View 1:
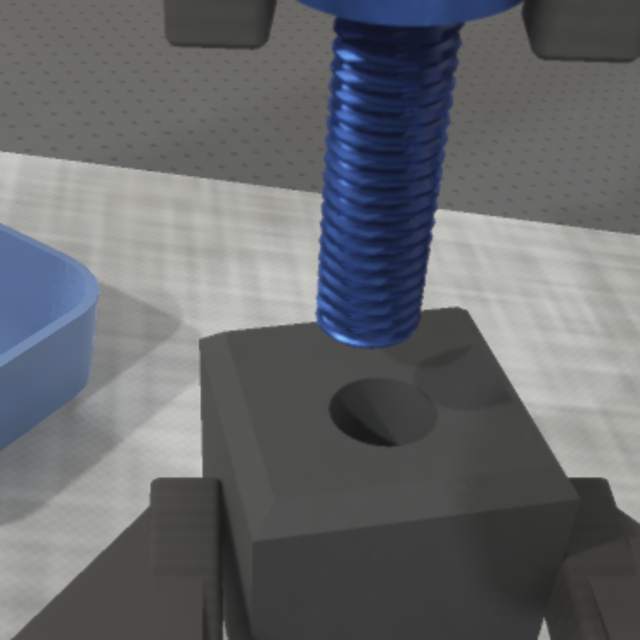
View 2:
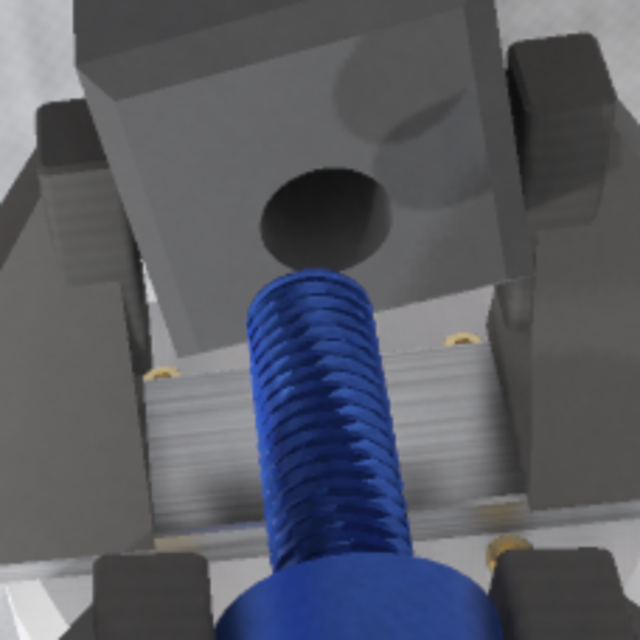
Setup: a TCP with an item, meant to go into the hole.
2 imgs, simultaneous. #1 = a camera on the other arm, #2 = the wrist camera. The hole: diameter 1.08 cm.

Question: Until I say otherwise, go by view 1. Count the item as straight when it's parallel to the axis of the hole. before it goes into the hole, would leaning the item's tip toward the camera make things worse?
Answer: no
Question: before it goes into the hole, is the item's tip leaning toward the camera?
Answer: no
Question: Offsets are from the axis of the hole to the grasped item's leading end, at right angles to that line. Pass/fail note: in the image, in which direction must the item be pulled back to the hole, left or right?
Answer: Right
